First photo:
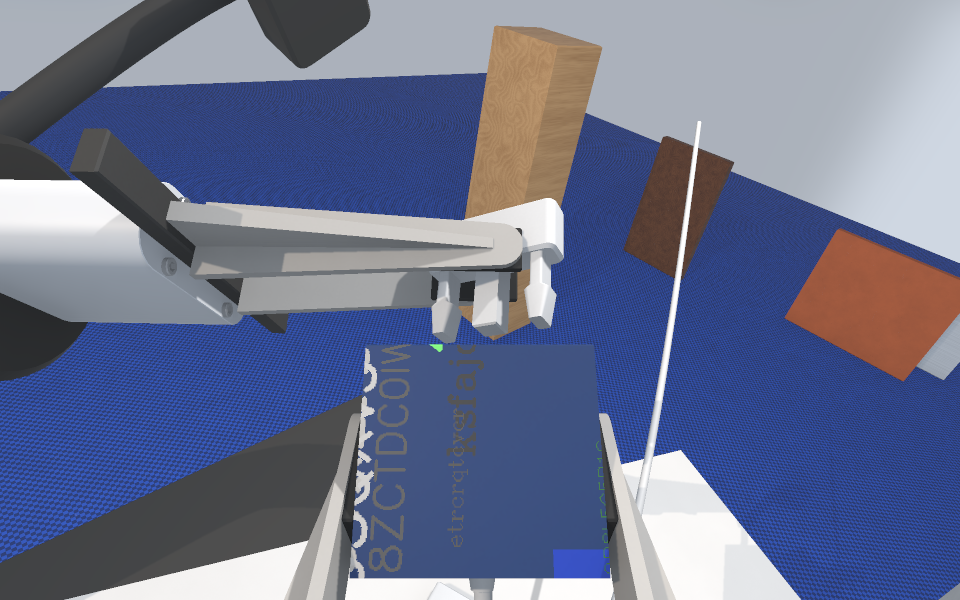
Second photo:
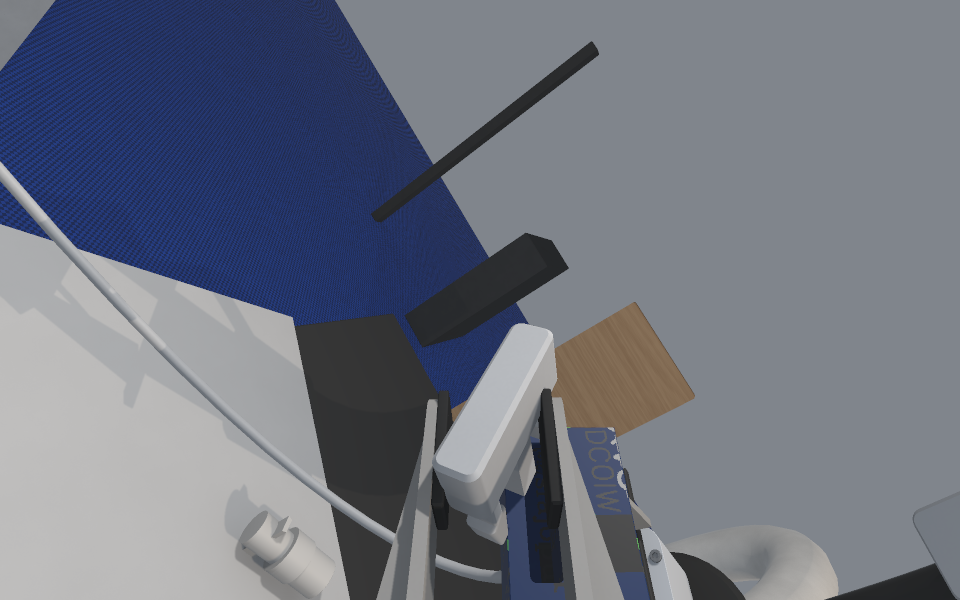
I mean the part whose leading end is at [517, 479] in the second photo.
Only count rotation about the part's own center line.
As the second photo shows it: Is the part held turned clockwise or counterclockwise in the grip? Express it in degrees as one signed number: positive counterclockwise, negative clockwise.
-27
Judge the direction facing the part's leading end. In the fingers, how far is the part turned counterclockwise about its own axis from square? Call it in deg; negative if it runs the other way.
27
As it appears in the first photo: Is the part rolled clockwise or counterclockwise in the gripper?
counterclockwise
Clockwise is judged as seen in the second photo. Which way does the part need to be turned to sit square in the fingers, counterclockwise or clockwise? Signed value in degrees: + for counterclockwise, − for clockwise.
27
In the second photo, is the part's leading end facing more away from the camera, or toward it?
away
